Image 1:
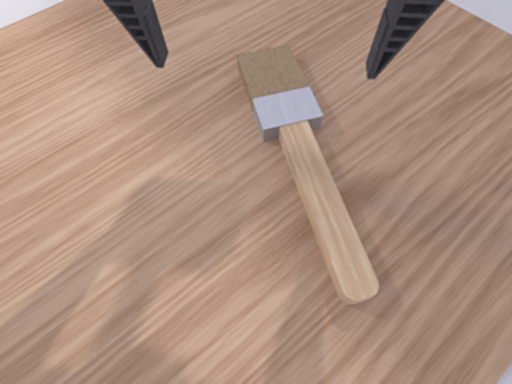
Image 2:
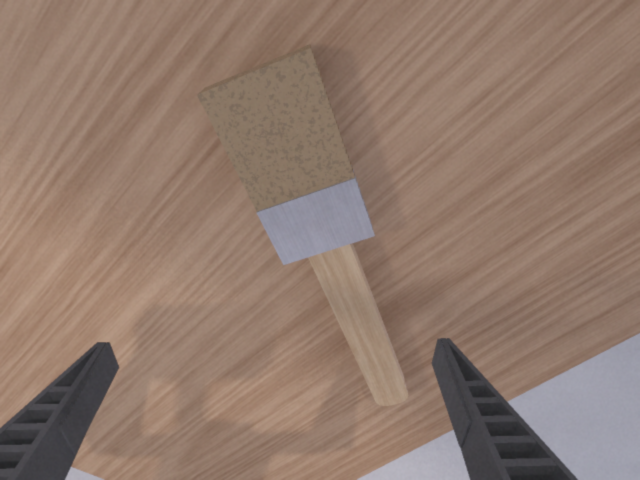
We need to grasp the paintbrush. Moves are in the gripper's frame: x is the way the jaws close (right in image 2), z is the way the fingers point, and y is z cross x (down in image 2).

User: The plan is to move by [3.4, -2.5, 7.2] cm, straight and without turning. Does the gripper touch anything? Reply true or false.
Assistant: true

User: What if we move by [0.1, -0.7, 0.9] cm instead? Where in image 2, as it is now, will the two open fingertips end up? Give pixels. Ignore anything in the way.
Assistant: [123, 317] and [431, 314]

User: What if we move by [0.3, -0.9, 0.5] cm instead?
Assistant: [125, 321] and [444, 318]

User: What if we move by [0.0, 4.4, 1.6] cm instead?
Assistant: [161, 401] and [404, 397]

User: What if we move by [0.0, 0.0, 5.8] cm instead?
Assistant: [171, 248] and [397, 247]
